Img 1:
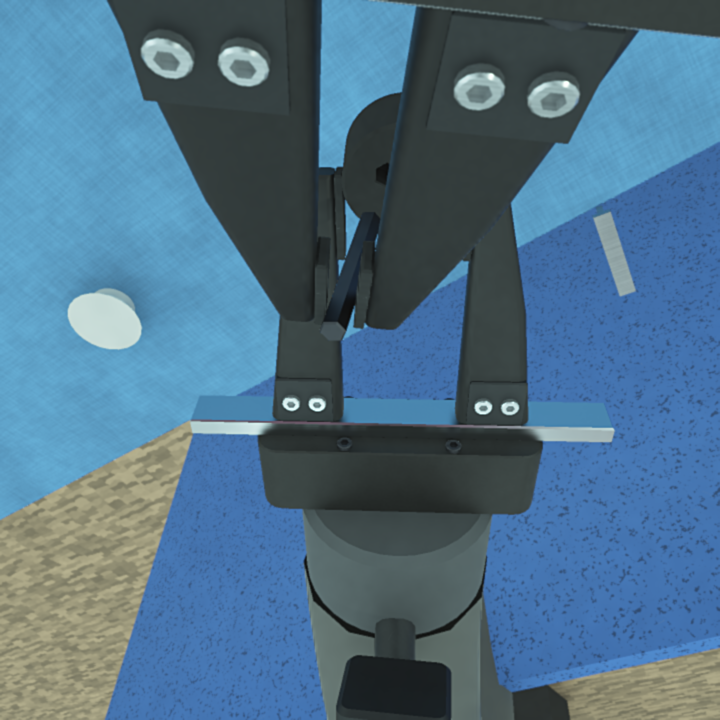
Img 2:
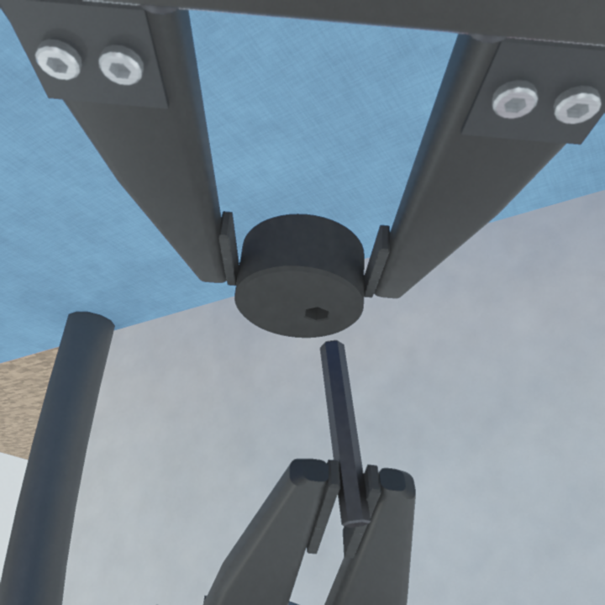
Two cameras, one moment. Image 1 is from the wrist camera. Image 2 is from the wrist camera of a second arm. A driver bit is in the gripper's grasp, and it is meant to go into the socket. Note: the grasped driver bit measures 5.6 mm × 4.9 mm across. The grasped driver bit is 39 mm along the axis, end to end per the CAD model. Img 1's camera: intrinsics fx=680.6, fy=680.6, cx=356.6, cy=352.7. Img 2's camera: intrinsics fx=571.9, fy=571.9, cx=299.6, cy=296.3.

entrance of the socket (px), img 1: (387, 175)
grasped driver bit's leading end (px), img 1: (370, 220)
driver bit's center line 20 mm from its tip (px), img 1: (352, 273)
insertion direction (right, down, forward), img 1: [0.05, -0.72, 0.70]
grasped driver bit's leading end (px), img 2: (331, 344)
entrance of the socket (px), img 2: (316, 314)
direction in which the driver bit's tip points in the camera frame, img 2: [-0.09, -0.84, 0.54]
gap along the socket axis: 11 mm
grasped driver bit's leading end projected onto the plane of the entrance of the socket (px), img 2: (333, 304)
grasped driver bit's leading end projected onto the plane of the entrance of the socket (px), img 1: (372, 194)

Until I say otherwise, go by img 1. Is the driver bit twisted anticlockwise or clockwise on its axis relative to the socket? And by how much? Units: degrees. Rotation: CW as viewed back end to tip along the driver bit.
20° clockwise

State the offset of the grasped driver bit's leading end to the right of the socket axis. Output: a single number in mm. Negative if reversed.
-3

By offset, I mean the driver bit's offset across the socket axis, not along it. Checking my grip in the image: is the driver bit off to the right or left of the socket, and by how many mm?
Left, 3 mm

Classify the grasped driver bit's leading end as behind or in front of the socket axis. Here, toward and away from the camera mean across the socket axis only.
behind

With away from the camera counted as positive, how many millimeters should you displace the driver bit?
-5 mm

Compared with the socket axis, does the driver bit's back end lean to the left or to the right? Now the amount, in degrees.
9° left

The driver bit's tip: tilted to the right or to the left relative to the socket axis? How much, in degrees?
9° right

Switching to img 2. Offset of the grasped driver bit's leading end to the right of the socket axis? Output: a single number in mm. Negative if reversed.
4

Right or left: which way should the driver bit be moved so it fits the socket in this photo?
left
